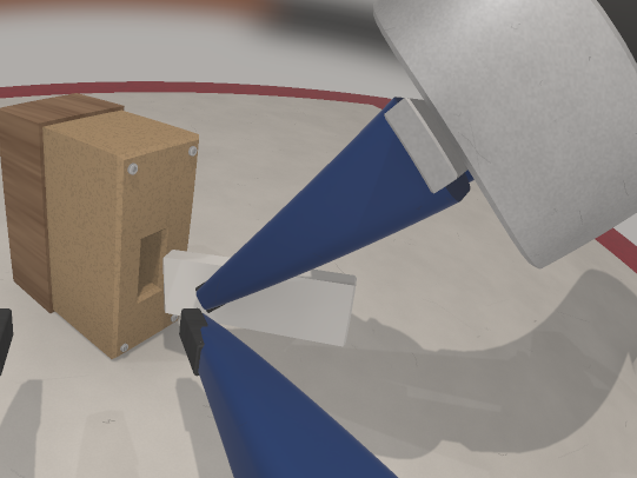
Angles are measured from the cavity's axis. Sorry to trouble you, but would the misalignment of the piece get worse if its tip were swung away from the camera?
No
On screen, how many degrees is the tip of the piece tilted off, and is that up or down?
20°, down
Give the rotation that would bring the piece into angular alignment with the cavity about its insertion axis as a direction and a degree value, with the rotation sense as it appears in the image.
anticlockwise 5 deg
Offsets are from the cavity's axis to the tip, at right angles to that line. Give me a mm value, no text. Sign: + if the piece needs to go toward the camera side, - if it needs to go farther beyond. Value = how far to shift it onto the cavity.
3.5
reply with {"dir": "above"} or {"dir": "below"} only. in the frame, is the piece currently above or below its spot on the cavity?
{"dir": "below"}
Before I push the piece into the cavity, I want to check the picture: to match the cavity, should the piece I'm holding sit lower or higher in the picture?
higher
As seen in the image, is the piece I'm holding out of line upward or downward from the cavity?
downward
